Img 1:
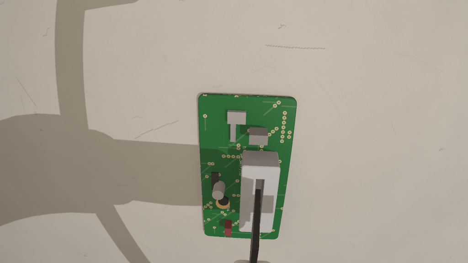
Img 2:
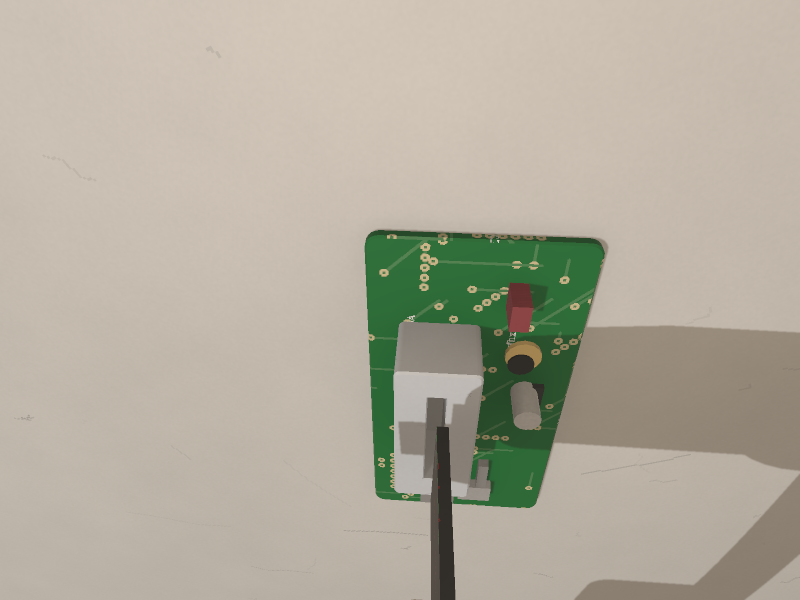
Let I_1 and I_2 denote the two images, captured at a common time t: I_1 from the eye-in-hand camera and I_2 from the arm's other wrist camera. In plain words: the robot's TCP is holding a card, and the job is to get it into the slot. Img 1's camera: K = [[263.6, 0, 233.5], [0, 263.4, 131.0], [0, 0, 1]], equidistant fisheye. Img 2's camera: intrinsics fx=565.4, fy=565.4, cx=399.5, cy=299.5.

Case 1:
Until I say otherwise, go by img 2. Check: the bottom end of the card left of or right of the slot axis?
right
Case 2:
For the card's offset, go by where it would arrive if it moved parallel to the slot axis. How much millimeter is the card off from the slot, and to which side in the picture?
1.0 mm to the right
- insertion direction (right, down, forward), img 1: [0.07, -0.40, 0.92]
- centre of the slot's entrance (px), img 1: (258, 203)
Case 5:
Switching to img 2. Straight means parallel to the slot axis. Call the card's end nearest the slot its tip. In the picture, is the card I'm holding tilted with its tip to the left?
Yes
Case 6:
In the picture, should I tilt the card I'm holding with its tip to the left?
No
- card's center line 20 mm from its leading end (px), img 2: (441, 572)
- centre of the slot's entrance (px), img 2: (434, 441)
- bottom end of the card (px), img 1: (255, 211)
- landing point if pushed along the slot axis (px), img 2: (439, 441)
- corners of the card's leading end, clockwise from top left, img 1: (255, 188), (260, 189), (256, 231), (251, 230)
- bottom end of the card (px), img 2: (438, 466)
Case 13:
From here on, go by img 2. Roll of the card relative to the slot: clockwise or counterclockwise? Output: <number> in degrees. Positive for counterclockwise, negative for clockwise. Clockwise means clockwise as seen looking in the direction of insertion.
-1
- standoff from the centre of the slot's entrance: 5.6 mm
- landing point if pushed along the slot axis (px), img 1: (255, 203)
